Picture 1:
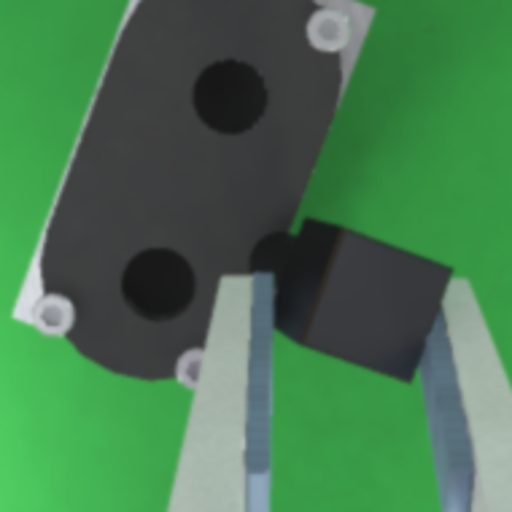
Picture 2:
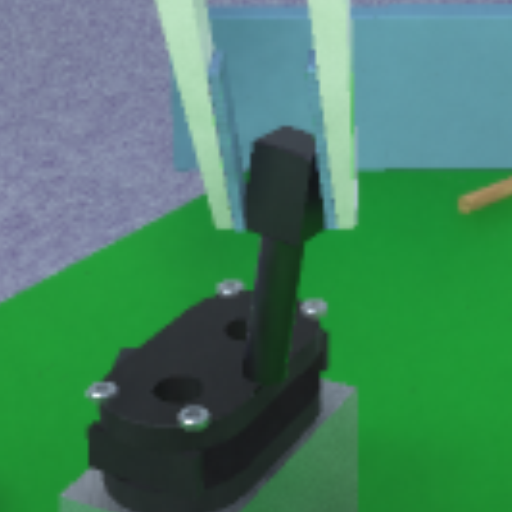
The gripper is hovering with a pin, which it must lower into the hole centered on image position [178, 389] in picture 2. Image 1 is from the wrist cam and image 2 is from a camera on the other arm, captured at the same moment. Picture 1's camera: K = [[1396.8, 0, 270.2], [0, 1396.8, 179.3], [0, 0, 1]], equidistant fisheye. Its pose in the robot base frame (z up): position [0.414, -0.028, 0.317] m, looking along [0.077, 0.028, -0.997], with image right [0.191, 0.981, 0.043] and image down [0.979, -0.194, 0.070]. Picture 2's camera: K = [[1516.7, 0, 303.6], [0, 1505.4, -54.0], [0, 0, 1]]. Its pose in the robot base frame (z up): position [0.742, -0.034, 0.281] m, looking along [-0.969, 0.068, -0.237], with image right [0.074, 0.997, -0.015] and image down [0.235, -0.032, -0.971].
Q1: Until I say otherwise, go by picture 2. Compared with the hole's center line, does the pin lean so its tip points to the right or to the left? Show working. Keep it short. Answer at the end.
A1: Tip at [263, 373]
50 mm back along its center line: [294, 161]
If it were straight, that would be at [258, 160]
The difference has a component of 36.3 px to the right
At about 4.73 px/mm, that's 36.3 / 4.73 = 7.7 mm
Its tail end leans asin(7.7 / 50) = 9° that way, so its tip points to the left
Answer: Left
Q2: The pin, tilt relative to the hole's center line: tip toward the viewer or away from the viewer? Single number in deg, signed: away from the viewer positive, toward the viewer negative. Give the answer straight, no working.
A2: -1
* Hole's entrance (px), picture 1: [158, 284]
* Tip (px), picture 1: [280, 263]
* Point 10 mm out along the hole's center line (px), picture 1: [155, 294]
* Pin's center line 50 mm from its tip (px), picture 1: [367, 302]
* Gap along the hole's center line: 2.7 mm
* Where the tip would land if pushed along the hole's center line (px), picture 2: [264, 385]
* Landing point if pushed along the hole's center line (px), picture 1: [279, 261]
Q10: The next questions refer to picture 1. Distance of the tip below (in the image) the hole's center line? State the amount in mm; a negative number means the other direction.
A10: -3.4
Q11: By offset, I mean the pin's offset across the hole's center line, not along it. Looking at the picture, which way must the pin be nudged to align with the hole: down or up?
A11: Down
